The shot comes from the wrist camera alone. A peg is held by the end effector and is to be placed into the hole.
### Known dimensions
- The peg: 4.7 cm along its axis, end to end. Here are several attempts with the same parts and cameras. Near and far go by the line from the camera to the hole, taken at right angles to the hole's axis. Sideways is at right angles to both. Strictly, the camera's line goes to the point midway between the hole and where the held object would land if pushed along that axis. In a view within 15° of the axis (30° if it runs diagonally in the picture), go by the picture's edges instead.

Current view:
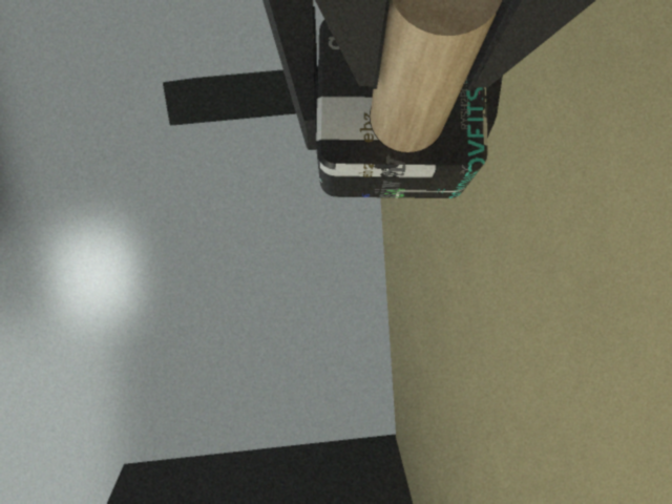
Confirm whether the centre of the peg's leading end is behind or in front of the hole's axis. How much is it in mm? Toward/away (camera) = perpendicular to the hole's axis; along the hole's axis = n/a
0.0 mm
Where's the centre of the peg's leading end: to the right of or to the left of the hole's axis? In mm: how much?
0.0 mm
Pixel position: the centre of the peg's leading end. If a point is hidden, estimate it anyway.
[407, 116]
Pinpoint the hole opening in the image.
[407, 116]
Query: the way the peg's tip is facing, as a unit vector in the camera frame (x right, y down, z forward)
[0.00, 0.17, 0.99]

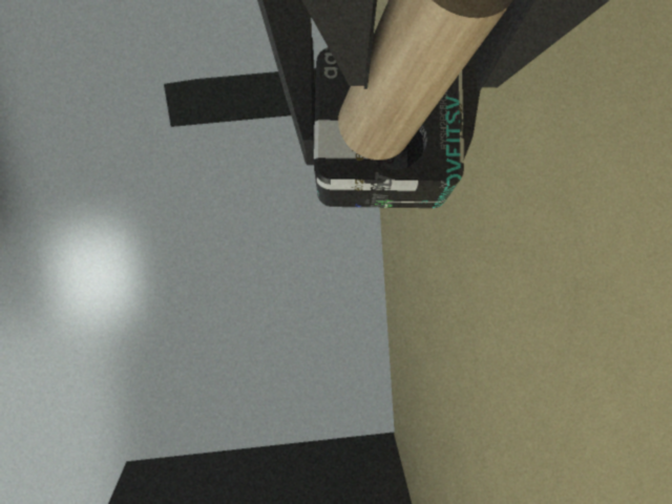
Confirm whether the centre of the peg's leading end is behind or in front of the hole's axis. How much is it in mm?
in front, 5.3 mm
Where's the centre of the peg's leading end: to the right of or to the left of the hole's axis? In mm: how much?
left, 4.7 mm
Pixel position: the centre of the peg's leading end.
[374, 125]
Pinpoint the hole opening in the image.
[393, 137]
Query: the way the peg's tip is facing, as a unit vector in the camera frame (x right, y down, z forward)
[-0.20, 0.26, 0.94]

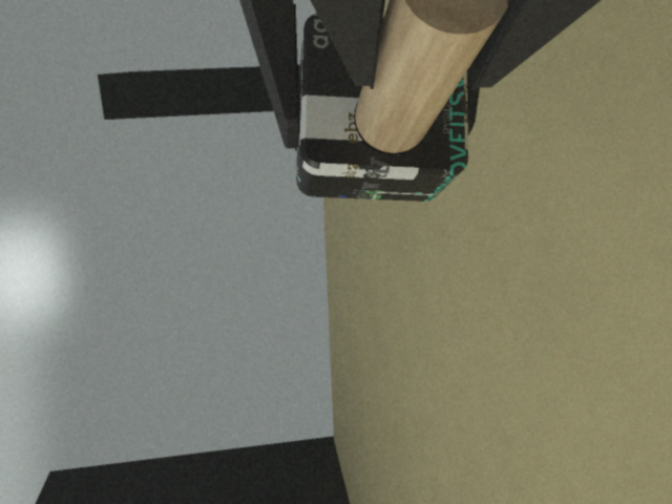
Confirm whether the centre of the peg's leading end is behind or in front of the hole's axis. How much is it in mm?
0.0 mm
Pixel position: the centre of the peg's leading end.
[392, 117]
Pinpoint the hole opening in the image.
[391, 118]
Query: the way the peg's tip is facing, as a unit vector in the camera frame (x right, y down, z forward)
[-0.09, 0.18, 0.98]

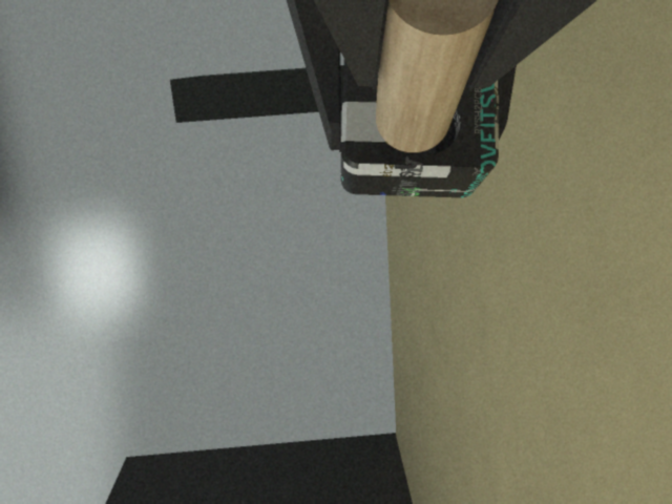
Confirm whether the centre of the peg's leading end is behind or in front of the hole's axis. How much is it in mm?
in front, 4.6 mm
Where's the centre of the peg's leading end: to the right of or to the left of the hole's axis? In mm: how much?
left, 2.9 mm
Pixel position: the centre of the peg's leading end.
[412, 116]
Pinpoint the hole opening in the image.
[425, 121]
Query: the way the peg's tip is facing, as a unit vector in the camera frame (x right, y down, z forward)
[0.04, 0.17, 0.98]

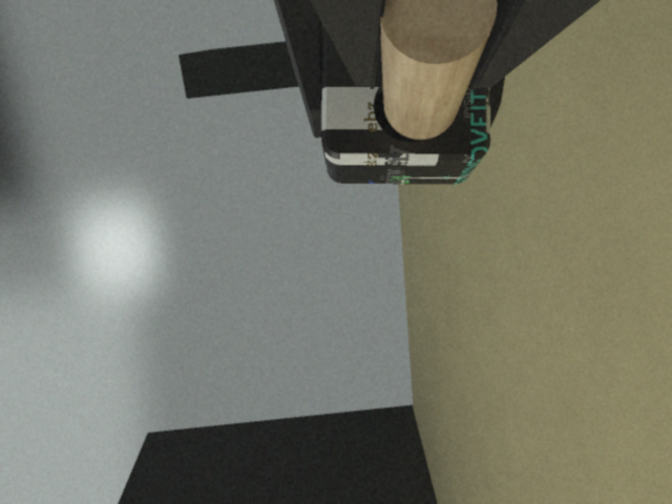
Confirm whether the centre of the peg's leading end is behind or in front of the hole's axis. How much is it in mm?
behind, 0.8 mm
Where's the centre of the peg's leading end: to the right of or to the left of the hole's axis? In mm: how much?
right, 2.0 mm
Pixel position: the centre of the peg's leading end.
[421, 102]
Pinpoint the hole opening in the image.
[410, 105]
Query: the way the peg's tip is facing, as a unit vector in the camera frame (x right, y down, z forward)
[0.09, 0.03, 1.00]

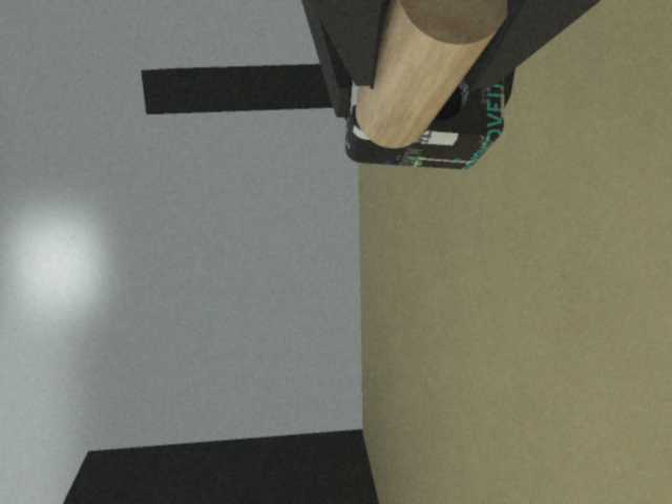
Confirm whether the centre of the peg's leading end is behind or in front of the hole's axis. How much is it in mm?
in front, 15.2 mm
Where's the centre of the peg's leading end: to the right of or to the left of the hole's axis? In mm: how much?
left, 6.5 mm
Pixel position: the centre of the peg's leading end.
[392, 112]
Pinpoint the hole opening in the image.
[434, 89]
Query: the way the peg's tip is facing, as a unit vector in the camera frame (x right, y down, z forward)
[-0.09, 0.13, 0.99]
